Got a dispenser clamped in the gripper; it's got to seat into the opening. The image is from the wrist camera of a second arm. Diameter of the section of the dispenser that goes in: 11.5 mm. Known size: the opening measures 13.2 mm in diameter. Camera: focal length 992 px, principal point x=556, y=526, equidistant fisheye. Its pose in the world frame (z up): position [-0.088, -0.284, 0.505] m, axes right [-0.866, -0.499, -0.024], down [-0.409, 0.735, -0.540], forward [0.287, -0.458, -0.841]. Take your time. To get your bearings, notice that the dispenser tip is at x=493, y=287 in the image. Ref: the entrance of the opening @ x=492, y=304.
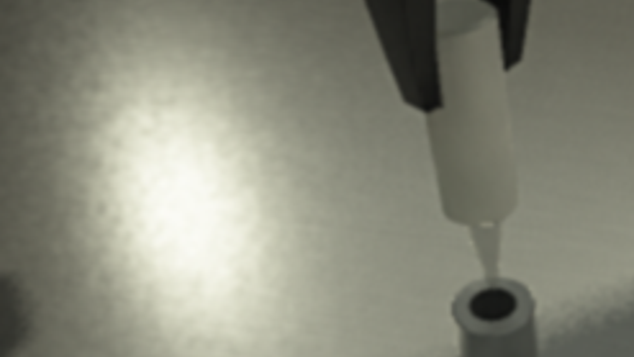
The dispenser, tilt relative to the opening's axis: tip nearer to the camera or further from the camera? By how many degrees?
nearer, 4°
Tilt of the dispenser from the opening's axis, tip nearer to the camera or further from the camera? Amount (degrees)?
nearer, 4°
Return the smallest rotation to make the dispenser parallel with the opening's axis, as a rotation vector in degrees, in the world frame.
[-1, -4, 0]
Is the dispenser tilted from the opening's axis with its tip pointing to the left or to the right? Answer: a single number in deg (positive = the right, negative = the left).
3
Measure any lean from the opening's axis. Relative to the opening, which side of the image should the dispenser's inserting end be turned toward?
Left
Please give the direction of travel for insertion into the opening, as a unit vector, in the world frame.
[0.00, 0.00, -1.00]
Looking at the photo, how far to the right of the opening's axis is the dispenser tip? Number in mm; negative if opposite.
1
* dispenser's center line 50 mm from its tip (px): x=468, y=126
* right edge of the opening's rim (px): x=517, y=301
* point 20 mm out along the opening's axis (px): x=487, y=248
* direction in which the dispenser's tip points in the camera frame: [0.07, 0.59, 0.81]
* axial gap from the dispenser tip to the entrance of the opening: 6 mm
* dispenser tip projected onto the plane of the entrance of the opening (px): x=495, y=302
